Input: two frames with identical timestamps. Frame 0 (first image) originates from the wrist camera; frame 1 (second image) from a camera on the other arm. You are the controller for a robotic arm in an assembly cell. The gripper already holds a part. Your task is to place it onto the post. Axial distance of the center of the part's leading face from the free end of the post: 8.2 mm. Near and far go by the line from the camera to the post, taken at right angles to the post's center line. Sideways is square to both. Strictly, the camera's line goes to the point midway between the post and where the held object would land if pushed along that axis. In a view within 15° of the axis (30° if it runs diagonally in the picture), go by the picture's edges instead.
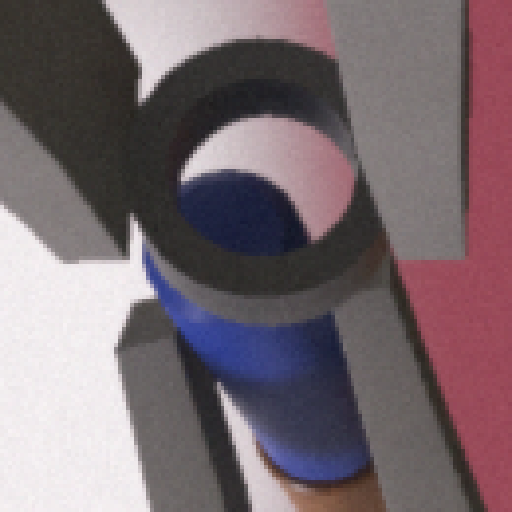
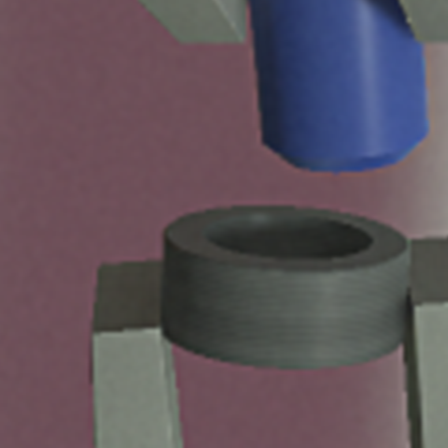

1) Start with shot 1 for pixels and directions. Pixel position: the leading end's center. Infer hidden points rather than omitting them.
x=268, y=201
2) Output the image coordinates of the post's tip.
x=219, y=239
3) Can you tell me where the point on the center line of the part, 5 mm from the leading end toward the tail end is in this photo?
x=265, y=183
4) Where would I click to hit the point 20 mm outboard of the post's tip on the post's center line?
x=171, y=156
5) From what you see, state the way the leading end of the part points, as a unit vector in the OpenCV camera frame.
[-0.11, 0.18, 0.98]
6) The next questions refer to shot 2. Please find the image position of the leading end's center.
x=288, y=236
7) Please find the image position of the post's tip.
x=347, y=153
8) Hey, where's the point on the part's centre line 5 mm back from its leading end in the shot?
x=285, y=284
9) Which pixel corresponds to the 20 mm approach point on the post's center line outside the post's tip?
x=361, y=342
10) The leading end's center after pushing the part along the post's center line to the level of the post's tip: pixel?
x=281, y=156
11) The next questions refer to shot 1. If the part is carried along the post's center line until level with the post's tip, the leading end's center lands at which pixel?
x=285, y=233
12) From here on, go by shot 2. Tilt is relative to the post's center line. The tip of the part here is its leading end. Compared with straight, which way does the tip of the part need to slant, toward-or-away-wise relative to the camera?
Toward the camera
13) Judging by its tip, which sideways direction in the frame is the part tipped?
Right
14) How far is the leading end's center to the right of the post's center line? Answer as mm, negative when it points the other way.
-6.3
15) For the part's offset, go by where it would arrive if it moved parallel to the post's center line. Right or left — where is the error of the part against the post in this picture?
Left
